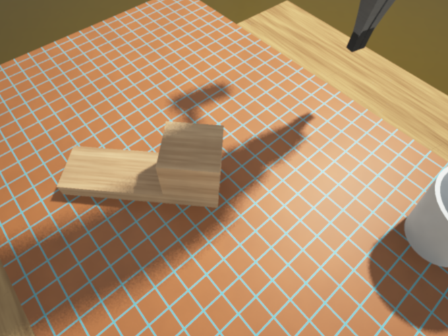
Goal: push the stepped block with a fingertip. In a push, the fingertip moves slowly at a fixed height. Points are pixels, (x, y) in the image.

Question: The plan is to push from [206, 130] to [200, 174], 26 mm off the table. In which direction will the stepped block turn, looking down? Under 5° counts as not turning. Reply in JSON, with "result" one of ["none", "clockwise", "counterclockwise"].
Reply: {"result": "clockwise"}
